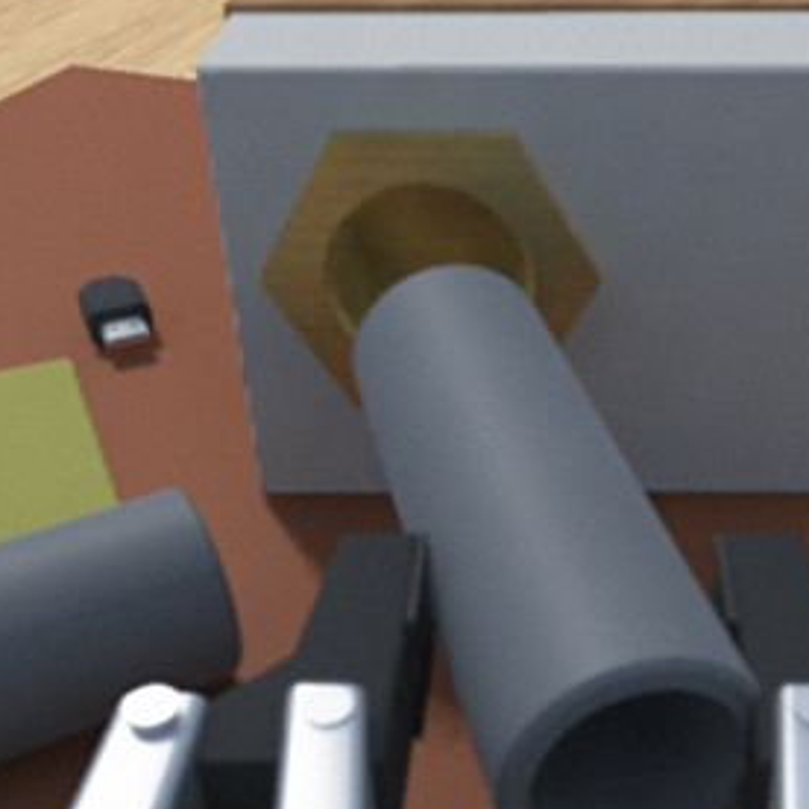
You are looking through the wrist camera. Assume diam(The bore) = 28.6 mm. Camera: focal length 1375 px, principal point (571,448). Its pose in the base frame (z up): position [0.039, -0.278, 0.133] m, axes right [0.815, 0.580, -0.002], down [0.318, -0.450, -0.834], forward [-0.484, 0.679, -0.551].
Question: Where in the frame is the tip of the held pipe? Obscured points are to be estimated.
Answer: (450,354)
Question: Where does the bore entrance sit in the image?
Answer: (429,281)
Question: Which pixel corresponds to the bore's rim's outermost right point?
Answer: (525,298)
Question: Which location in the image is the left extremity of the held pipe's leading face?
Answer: (354,349)
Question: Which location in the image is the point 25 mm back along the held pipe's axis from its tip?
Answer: (492,449)
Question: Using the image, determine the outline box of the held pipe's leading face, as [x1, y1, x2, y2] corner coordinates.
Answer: [353, 265, 542, 436]
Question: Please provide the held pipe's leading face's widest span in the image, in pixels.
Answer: 193 px
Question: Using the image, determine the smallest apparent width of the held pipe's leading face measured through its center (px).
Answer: 166 px
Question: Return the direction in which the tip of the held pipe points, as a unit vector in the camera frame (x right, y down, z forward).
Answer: [-0.28, -0.53, 0.80]
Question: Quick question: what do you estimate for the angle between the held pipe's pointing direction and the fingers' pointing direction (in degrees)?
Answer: 16°
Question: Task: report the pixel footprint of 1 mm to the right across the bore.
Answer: 6.9
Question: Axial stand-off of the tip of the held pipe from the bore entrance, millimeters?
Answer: 15.6 mm
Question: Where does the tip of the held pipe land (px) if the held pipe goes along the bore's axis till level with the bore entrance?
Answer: (457,302)
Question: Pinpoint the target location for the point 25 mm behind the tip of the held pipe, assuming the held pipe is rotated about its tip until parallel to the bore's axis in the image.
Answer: (435,454)
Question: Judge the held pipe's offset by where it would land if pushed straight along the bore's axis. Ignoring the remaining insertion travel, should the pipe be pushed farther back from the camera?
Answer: No.
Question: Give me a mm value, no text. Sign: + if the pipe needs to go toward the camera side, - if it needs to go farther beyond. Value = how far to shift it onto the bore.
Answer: 2.5
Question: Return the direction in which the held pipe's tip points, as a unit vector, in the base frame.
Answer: [-0.79, 0.62, 0.00]
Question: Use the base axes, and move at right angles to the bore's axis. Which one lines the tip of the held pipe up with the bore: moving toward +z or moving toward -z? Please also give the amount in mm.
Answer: +z, 3.4 mm
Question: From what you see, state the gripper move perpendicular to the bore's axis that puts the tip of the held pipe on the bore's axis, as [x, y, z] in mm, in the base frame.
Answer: [-3.2, -2.3, 3.4]
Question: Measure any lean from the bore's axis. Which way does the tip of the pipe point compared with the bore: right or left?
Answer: Left
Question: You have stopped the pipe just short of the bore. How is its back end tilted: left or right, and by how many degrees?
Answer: Right, 16°
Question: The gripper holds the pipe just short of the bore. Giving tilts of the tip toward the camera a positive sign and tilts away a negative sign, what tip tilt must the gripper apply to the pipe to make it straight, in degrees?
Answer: +4°
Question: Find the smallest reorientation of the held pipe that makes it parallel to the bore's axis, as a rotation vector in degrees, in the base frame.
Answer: [0, 0, -16]
